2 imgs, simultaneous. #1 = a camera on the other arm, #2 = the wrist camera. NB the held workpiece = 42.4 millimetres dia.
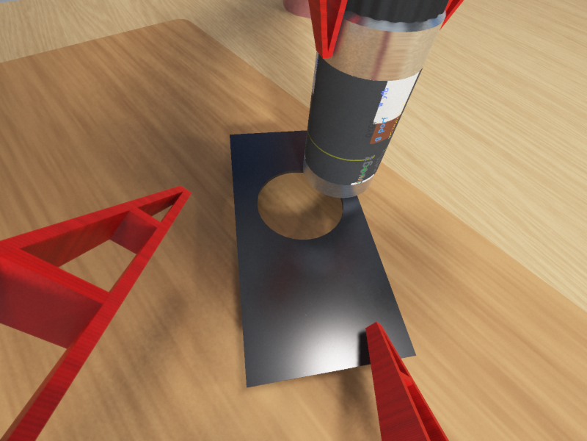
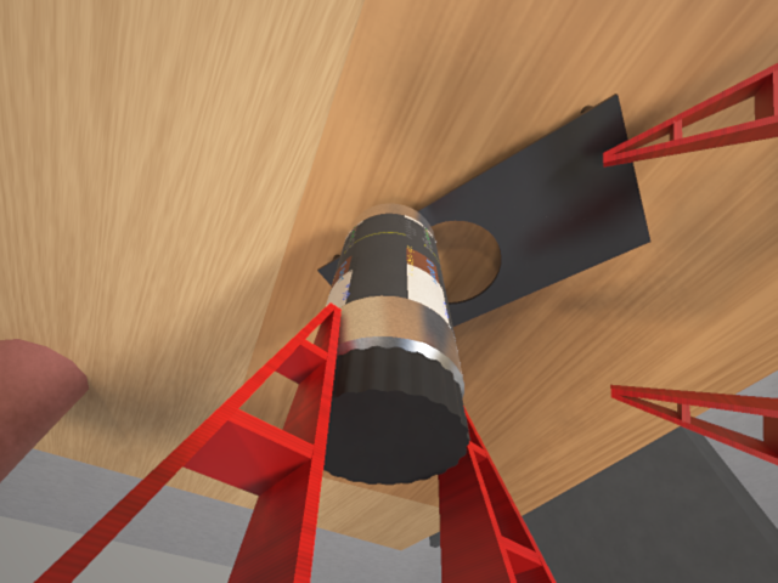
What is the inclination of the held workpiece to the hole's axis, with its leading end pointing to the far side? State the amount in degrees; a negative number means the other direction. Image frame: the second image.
-1

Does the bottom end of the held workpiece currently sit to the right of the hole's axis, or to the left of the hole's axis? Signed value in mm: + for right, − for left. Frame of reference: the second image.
-29.1

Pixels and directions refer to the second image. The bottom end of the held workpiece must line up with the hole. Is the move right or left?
right

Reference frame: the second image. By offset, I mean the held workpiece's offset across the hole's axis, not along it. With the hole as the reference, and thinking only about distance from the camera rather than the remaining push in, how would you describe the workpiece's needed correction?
Further from the camera

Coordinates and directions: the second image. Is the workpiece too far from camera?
No

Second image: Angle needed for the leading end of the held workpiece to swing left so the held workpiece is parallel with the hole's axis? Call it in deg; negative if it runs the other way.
-1

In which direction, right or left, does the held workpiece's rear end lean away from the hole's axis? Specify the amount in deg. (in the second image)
1 degree right
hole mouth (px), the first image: (300, 202)
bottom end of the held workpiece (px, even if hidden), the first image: (337, 172)
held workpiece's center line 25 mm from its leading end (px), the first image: (346, 139)
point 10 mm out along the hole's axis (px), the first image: (302, 190)
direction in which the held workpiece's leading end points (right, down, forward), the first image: [-0.05, 0.54, 0.84]
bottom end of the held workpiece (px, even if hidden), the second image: (390, 244)
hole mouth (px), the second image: (452, 266)
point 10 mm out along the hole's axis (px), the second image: (454, 277)
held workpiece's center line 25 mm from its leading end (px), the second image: (389, 272)
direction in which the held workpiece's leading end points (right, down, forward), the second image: [0.02, -0.58, 0.81]
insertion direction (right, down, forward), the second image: [0.04, -0.58, 0.81]
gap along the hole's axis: 0.6 mm
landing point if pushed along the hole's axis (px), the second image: (390, 244)
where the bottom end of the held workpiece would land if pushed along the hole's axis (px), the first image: (337, 172)

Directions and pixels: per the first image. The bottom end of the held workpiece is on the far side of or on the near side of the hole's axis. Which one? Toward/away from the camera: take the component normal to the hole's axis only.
far side
